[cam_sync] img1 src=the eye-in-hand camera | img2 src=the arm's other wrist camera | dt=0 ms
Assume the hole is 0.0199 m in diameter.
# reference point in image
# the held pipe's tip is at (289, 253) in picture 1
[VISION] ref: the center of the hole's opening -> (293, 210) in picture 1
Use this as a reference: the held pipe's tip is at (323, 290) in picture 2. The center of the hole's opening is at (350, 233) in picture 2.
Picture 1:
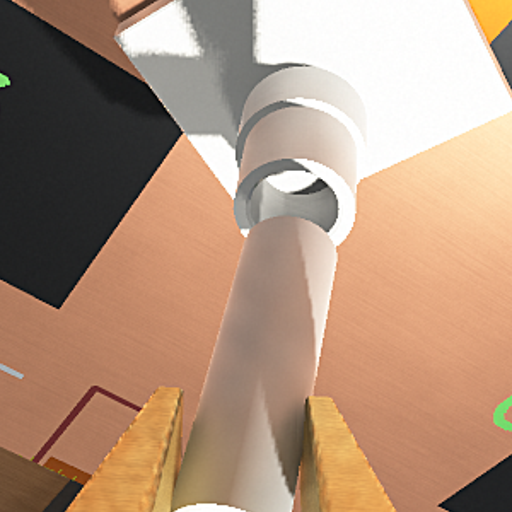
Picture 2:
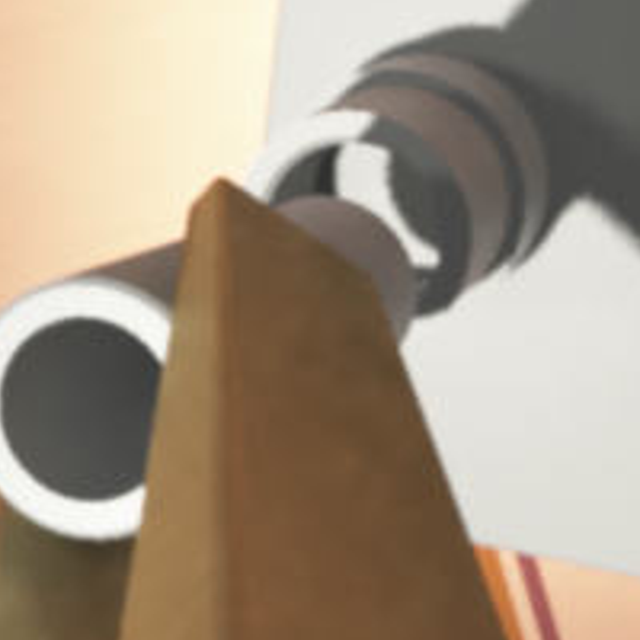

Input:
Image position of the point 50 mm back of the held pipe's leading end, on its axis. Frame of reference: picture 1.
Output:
(246, 443)
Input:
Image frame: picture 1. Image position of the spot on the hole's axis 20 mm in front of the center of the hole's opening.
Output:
(287, 267)
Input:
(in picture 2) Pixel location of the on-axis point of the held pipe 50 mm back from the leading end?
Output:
(172, 366)
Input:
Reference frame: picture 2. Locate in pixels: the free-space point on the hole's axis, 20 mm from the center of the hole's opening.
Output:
(301, 270)
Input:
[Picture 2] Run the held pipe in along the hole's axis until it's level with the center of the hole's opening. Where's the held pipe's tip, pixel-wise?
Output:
(368, 254)
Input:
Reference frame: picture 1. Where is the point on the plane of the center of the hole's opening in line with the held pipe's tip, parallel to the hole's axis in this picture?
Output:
(296, 199)
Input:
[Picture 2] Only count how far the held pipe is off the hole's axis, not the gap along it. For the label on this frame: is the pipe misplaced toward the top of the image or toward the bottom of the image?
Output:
Bottom
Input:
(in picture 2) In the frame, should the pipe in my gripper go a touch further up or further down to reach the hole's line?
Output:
up
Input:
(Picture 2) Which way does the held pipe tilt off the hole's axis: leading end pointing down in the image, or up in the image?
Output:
down
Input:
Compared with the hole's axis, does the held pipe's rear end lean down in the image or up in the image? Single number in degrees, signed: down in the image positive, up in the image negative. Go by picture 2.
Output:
-5
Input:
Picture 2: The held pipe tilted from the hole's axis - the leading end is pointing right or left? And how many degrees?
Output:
left, 1°
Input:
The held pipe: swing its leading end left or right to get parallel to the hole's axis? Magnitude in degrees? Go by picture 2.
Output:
right, 1°
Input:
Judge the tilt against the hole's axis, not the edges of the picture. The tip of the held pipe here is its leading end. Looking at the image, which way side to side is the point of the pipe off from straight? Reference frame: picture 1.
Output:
Right
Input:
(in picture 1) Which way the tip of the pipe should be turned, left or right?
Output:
It should be turned to the left.
